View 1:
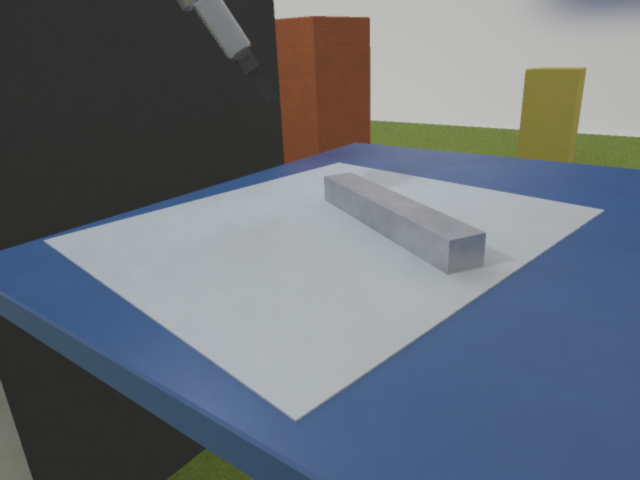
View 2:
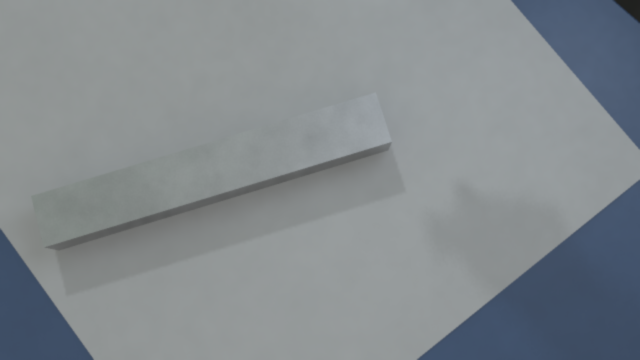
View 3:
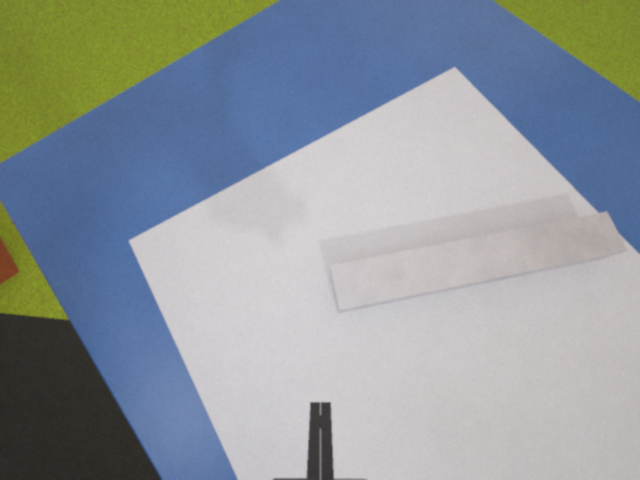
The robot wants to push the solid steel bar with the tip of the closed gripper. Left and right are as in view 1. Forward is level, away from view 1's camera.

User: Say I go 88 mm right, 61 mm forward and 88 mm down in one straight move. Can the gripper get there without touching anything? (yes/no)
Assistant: yes
